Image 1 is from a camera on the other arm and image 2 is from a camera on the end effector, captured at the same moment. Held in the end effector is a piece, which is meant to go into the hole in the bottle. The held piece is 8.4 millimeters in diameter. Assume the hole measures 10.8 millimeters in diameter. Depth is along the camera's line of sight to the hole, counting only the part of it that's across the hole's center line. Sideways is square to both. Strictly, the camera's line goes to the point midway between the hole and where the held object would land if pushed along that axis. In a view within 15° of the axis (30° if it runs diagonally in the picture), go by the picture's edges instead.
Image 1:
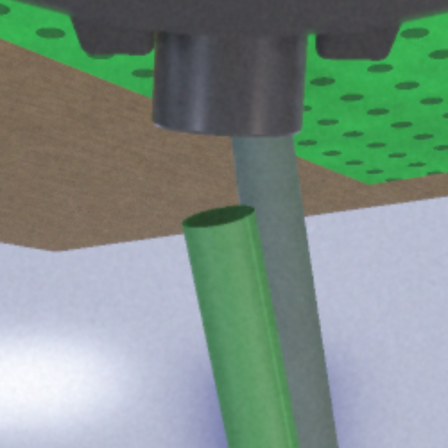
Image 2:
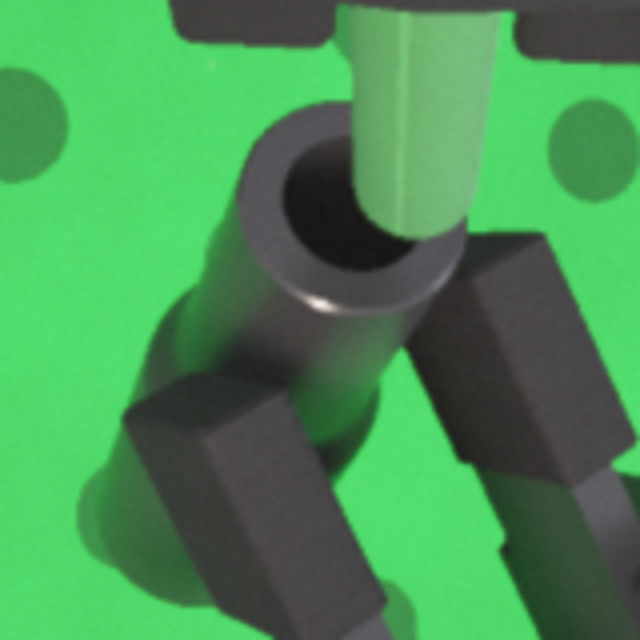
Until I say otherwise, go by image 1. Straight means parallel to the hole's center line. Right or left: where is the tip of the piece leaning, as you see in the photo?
left

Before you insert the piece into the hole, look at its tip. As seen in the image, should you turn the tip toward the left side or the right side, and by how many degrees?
The right side, 13.8 degrees

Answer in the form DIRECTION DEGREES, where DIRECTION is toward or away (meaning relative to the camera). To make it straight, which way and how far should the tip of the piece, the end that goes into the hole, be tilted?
away 2.4

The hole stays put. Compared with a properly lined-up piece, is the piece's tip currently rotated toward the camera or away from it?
The tip is rotated 2.4° toward the camera.

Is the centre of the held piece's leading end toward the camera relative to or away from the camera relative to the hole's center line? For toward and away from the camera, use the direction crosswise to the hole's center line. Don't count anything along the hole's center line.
Toward

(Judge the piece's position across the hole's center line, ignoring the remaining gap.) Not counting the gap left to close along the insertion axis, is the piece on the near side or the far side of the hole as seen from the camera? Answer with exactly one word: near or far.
near
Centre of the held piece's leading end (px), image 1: (218, 216)
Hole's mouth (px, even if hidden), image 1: (226, 127)
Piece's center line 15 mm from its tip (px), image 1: (242, 338)
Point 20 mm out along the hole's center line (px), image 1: (217, 295)
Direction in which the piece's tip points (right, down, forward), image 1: [-0.19, -0.96, -0.21]
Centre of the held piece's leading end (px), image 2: (416, 179)
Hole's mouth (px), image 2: (355, 203)
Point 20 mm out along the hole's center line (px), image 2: (421, 75)
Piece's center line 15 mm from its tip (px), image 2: (420, 96)
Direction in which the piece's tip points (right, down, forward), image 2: [0.01, 0.30, 0.95]
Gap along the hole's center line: 9.8 mm
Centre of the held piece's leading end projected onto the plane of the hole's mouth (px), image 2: (384, 235)
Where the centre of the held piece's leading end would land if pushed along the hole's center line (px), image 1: (222, 130)

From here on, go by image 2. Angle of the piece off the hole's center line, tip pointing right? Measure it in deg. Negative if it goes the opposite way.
8.9

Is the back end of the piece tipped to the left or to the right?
left

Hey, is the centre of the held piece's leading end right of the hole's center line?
Yes

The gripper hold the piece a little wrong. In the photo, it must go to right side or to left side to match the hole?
Left side
